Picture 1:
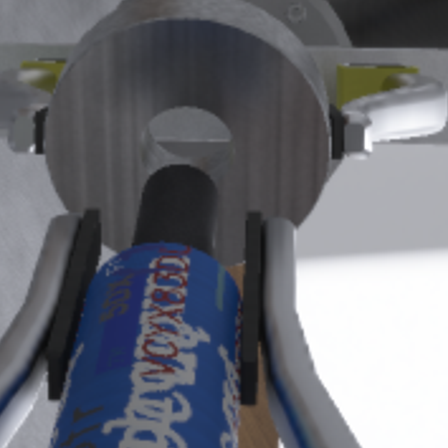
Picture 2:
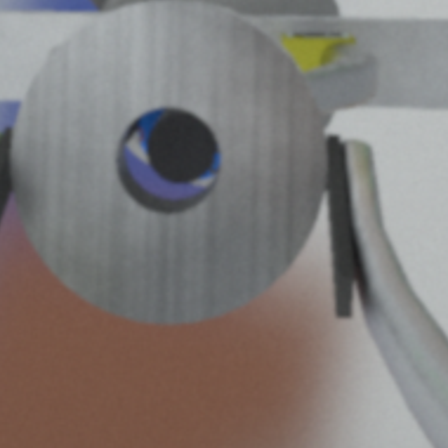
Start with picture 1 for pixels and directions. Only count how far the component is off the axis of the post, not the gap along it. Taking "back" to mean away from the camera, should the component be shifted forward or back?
back
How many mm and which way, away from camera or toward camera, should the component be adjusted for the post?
1.5 mm away from the camera.
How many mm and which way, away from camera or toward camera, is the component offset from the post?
1.5 mm toward the camera.
